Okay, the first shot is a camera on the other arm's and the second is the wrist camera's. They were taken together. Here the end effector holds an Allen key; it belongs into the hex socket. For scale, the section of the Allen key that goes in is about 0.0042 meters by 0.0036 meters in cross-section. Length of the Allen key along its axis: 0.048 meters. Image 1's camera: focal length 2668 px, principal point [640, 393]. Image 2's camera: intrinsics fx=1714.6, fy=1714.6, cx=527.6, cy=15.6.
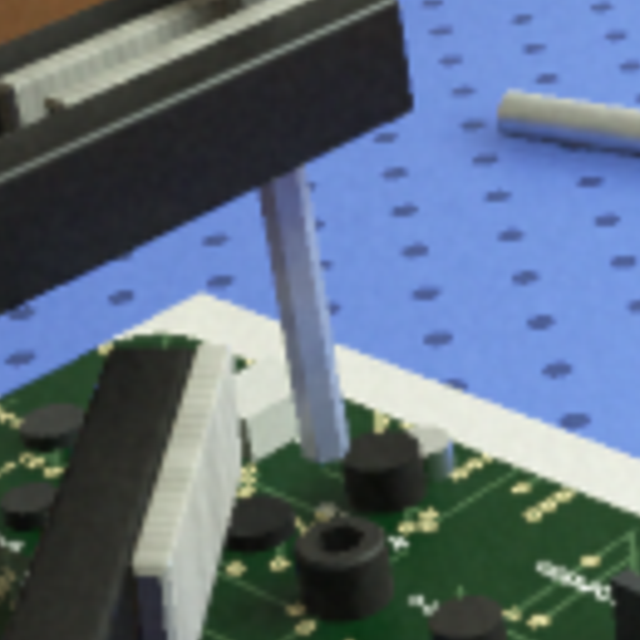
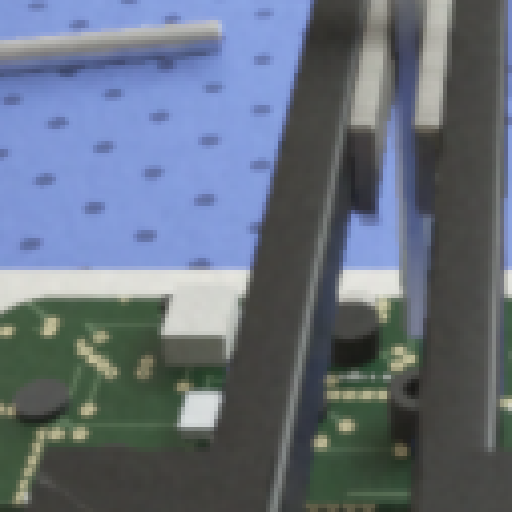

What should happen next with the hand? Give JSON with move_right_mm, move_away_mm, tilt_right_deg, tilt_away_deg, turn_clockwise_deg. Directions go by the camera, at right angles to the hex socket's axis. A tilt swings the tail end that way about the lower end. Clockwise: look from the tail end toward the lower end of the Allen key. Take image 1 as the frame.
{"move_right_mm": -0.2, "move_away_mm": -0.1, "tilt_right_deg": 0, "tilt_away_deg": 0, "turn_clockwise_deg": 0}
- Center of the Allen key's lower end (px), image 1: [326, 453]
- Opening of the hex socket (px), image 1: [338, 539]
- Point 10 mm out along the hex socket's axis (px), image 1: [322, 442]
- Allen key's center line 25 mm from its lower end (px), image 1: [284, 192]
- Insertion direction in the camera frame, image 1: [0.08, 0.87, 0.49]
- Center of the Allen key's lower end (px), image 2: [419, 329]
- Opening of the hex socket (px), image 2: [421, 388]
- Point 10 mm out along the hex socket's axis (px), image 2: [418, 321]
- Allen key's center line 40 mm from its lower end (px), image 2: [408, 30]
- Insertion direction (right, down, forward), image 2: [0.00, 0.87, 0.49]
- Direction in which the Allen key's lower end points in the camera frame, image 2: [0.00, 0.87, 0.48]
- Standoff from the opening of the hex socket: 8.8 mm
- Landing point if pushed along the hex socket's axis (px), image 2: [421, 386]
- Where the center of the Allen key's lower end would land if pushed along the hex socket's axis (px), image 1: [340, 538]
